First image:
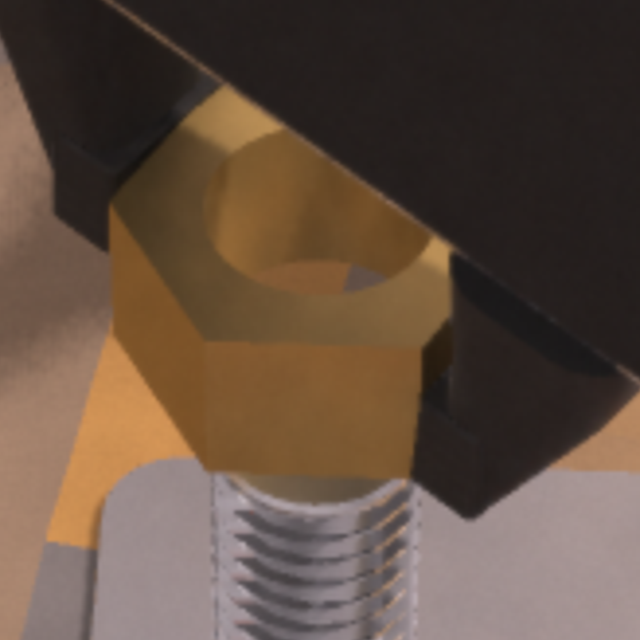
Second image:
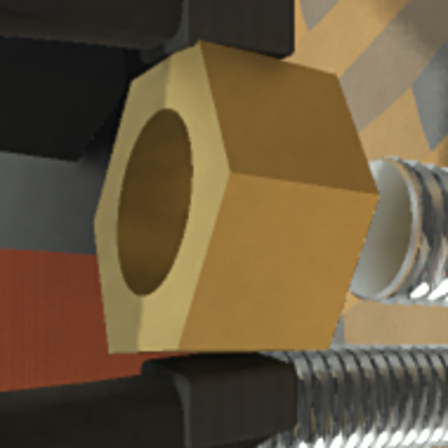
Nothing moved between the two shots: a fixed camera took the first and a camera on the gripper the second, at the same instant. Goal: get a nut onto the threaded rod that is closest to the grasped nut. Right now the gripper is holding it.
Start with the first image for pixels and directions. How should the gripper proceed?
It's lined up and straight, so slide it straight on.
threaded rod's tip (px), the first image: (317, 430)
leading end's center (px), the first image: (318, 343)
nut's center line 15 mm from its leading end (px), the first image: (319, 245)
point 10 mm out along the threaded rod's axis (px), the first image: (317, 368)
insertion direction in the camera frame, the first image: [0.00, 0.61, 0.79]
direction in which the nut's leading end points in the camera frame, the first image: [0.00, 0.61, 0.79]
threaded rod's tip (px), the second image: (370, 228)
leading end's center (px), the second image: (293, 218)
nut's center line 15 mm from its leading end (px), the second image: (192, 206)
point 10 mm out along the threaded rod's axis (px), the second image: (314, 221)
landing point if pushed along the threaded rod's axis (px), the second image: (371, 227)
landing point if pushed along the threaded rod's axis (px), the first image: (317, 429)
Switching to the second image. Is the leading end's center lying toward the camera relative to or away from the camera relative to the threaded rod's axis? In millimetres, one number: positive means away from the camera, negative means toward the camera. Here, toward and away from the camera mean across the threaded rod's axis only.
-0.2
